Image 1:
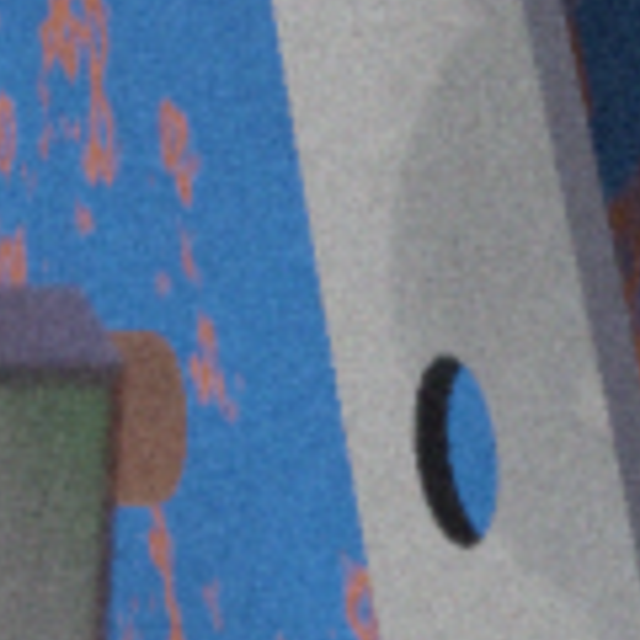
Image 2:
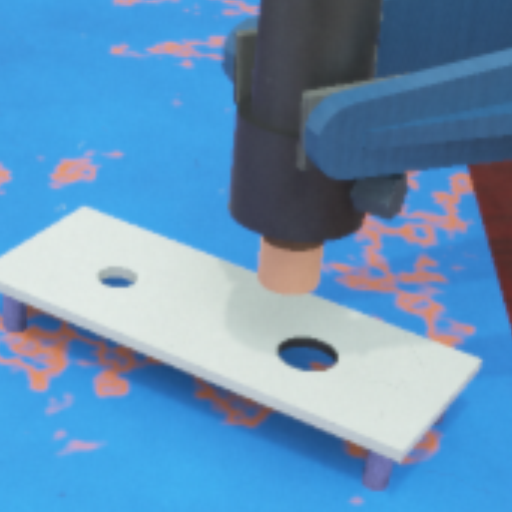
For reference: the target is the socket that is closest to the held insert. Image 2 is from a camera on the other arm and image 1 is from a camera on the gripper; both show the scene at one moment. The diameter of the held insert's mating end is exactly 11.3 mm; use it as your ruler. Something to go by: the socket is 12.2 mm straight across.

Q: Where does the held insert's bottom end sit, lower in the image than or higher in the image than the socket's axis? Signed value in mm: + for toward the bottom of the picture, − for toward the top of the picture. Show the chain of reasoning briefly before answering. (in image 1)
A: Leading end at (158, 417), socket at (454, 450)
Gap along the axis ≈ 17.1 mm
Pushed straight in, it lands at (408, 408)
Its miss has a component of 44.6 px toward the top of the picture
Scale that way ≈ 15.78 px/mm
Offset = 44.6 / 15.78 = 2.8 mm
=> -2.8
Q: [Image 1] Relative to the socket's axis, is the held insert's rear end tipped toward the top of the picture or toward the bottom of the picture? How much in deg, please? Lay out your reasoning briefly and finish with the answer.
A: Leading end at (158, 417)
10 mm back along its center line: (10, 415)
If it were straight, that would be at (9, 423)
The difference has a component of 8.4 px toward the top of the picture
At about 15.67 px/mm, that's 8.4 / 15.67 = 0.5 mm
Its rear end leans asin(0.5 / 10) = 3° that way, so its leading end points toward the bottom of the picture
=> 3 deg up
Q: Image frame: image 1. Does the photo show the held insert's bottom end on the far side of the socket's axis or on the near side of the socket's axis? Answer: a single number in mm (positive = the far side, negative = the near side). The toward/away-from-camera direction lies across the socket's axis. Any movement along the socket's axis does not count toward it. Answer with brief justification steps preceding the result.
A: Image 1: leading end at (158, 417), socket at (454, 450)
Image 2: leading end at (287, 281), socket at (307, 354)
Let g be the gap along the axis, d the offset away from image 1's camera, and s the offset downward in image 1
s ≈ -2.8 mm
In image 1 it looks 18.1 mm out along the axis: 0.91 g + 0.41 d = 18.1
In image 2 it looks 12.4 mm out along the axis: 0.84 g - 0.45 d - 0.29 s = 12.4
Solving: g = 17.1 mm, d = 6.2 mm
=> 6.2
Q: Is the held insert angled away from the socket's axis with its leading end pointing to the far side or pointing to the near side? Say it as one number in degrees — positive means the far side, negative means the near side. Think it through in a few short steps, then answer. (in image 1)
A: Leading end at (158, 417)
10 mm back along its center line: (10, 415)
If it were straight, that would be at (9, 423)
The difference has a component of 0.9 px to the near side
At about 4.13 px/mm, that's 0.9 / 4.13 = 0.2 mm
Its rear end leans asin(0.2 / 10) = 1° that way, so its leading end points to the far side
=> 1
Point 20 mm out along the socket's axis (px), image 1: (149, 463)
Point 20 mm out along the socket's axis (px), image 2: (323, 261)
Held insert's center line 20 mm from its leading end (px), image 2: (300, 176)
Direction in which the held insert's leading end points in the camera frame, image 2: [-0.06, 0.78, 0.62]
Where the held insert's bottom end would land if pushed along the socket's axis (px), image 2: (275, 359)
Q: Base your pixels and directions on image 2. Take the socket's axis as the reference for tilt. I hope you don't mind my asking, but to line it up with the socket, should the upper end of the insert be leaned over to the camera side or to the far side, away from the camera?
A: Camera side
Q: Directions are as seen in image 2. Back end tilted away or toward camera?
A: away
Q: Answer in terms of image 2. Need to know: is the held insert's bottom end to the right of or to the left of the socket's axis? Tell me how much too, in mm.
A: 5.8 mm left
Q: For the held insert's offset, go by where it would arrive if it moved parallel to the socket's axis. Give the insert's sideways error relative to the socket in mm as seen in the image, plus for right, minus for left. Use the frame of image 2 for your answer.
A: -5.8 mm
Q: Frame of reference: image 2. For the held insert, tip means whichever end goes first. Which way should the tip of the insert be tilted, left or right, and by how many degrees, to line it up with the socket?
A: Left, 2 degrees
